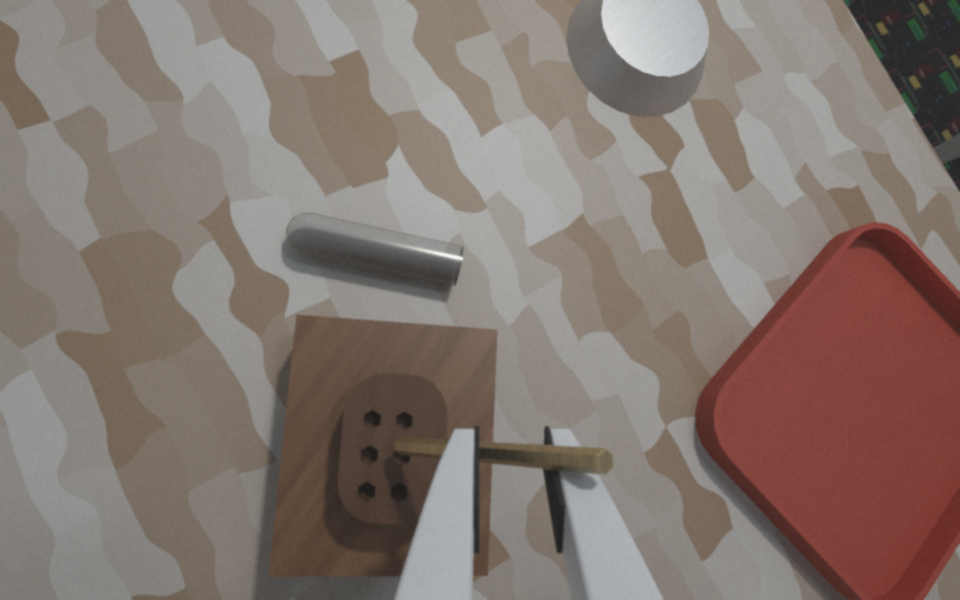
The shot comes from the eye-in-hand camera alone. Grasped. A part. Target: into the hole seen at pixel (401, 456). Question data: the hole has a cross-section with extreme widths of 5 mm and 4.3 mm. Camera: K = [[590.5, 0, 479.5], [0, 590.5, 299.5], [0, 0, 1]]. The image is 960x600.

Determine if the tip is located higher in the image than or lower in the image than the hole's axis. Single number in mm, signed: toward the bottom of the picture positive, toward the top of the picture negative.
-3.0

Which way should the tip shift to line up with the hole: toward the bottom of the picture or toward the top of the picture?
down

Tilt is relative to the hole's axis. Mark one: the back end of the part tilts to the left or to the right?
right

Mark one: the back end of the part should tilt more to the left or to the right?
left

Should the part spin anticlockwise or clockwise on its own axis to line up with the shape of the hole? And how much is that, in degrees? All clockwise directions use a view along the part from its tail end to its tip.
clockwise, 3 degrees

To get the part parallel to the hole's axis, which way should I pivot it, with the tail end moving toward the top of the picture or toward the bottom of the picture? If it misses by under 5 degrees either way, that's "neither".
neither

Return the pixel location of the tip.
(400, 445)

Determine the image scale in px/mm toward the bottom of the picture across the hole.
4.0

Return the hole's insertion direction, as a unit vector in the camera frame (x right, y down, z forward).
[-0.20, 0.18, 0.96]

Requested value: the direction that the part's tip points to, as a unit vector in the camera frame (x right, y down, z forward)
[-0.60, 0.16, 0.79]

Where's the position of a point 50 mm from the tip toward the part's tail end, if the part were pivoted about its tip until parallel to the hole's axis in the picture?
(420, 463)

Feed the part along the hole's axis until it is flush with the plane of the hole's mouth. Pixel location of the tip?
(398, 444)

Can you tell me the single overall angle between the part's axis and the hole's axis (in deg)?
25 degrees
